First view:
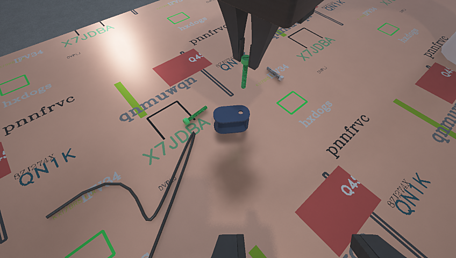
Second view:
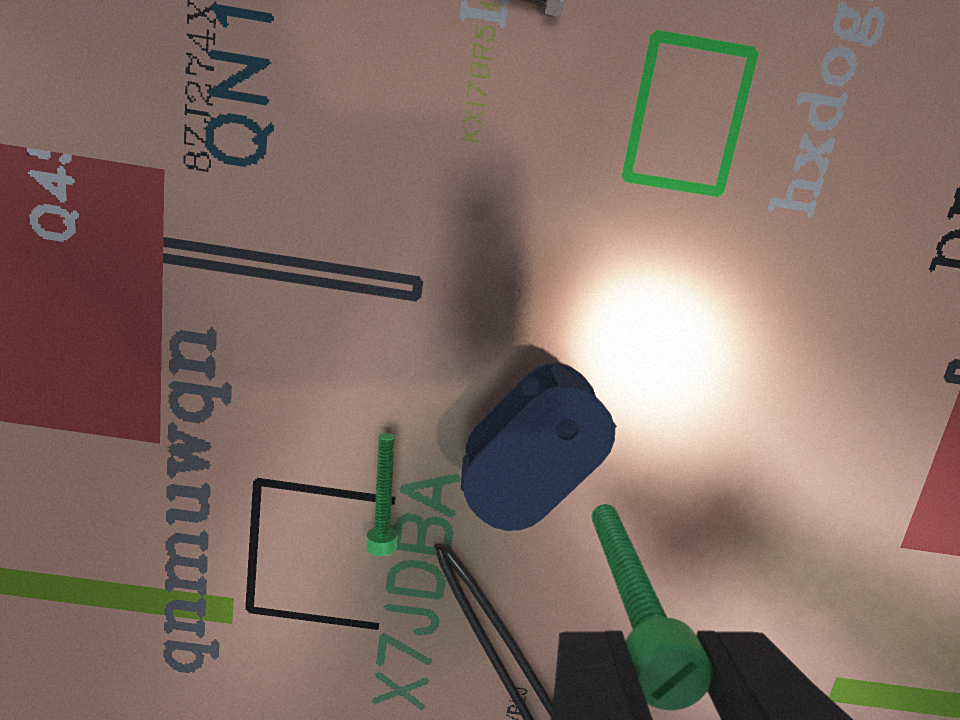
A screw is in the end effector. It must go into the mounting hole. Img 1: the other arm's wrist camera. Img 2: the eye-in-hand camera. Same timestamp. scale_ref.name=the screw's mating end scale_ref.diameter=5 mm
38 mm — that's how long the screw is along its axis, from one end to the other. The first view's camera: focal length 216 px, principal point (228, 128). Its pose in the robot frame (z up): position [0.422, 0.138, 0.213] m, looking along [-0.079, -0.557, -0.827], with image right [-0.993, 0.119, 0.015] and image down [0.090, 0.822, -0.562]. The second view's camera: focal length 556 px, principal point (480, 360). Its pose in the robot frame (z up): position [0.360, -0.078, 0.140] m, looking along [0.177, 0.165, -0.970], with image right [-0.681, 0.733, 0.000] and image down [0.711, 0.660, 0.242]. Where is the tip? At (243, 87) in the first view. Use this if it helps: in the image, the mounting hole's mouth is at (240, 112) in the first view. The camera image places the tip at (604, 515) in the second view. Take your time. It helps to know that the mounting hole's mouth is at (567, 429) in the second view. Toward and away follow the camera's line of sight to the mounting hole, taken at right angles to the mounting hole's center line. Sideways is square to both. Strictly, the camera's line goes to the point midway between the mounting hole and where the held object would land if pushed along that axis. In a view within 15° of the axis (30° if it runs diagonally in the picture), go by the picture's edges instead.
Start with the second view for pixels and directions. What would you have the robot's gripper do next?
It's lined up and straight, so push it straight in.
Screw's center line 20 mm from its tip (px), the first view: (244, 72)
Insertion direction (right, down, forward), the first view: [-0.01, 0.56, 0.83]
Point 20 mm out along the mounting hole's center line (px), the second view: (581, 462)
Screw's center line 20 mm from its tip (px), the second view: (633, 584)
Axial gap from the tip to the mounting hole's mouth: 43.0 mm
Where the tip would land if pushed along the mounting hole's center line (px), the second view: (568, 430)
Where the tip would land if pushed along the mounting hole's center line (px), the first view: (240, 112)
